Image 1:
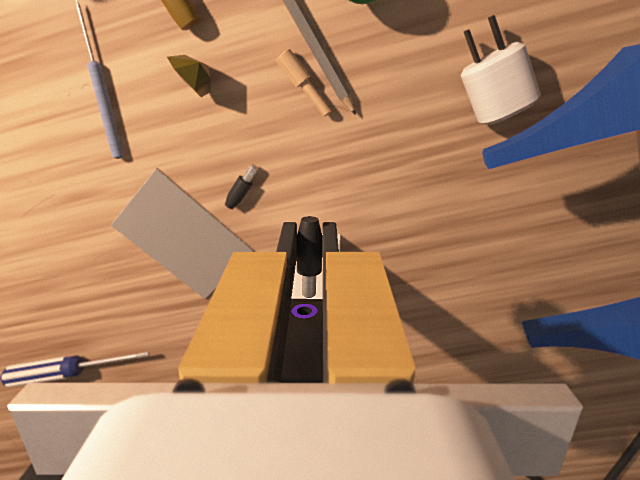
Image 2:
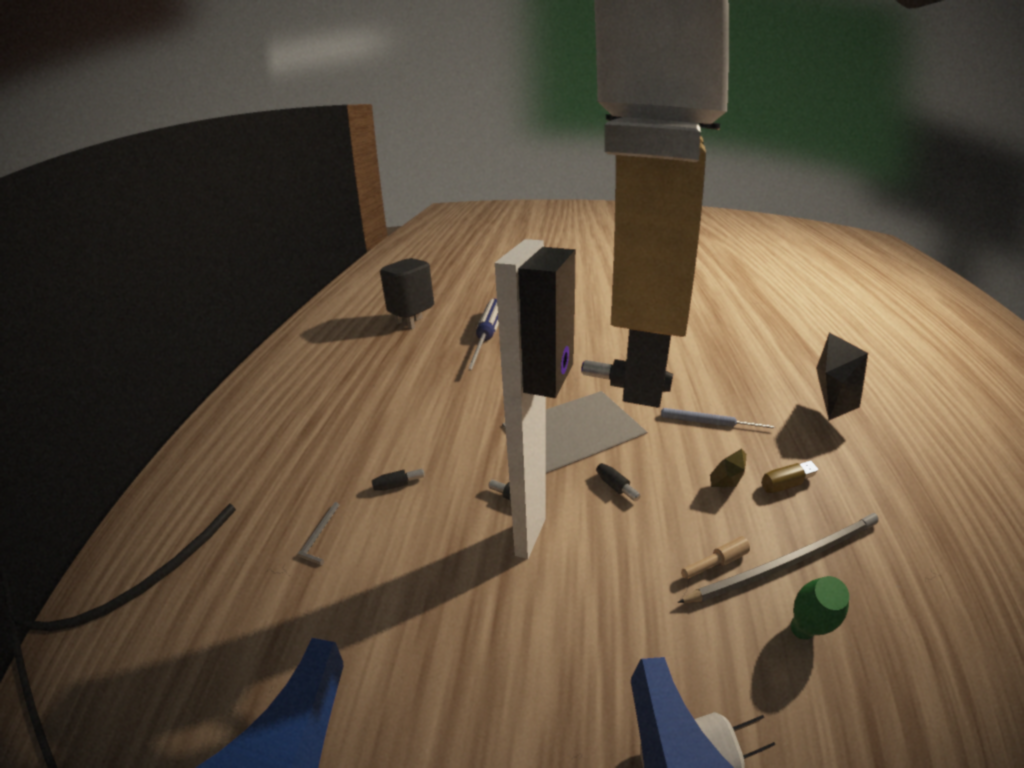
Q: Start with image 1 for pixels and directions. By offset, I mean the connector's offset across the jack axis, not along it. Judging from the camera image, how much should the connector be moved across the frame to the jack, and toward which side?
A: 1.8 mm toward the left
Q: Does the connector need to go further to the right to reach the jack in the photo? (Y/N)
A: N
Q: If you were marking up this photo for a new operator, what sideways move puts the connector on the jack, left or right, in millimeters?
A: Left, 1.8 mm
